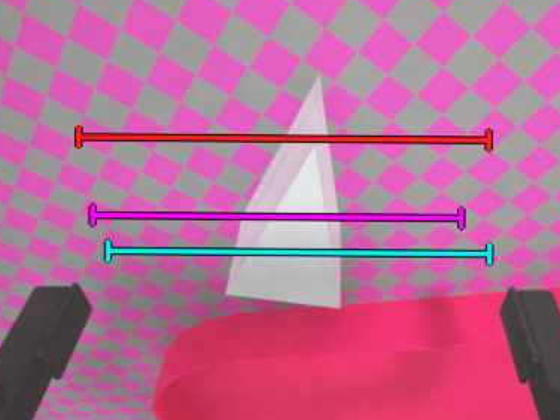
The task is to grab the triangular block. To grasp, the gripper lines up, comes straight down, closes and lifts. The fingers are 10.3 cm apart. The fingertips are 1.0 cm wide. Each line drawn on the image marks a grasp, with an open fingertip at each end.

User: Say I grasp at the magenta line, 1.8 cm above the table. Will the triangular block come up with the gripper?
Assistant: Yes
